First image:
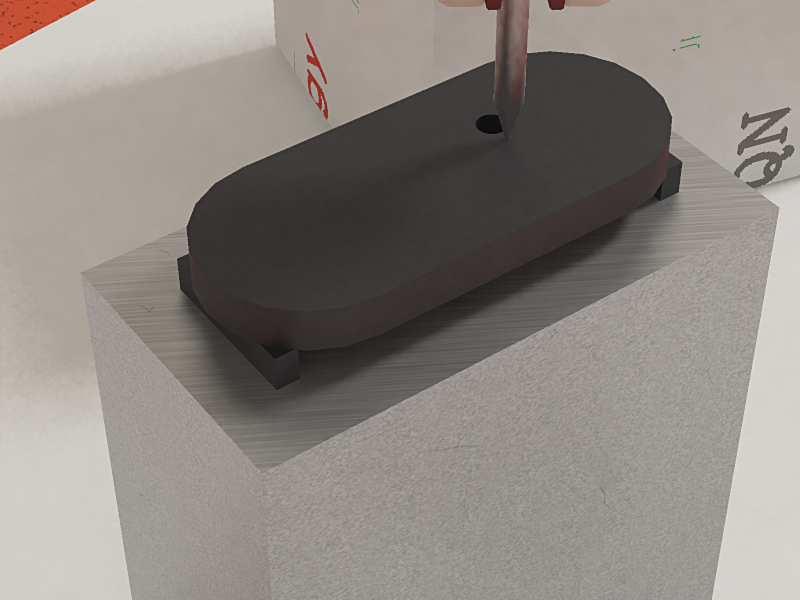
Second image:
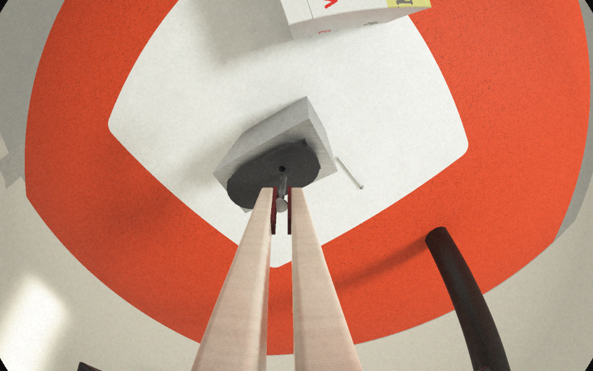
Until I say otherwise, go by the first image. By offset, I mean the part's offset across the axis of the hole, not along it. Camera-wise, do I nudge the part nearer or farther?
farther
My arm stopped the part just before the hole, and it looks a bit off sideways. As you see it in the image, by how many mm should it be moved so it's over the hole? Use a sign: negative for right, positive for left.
+2 mm
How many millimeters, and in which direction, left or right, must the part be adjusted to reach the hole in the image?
2 mm, left
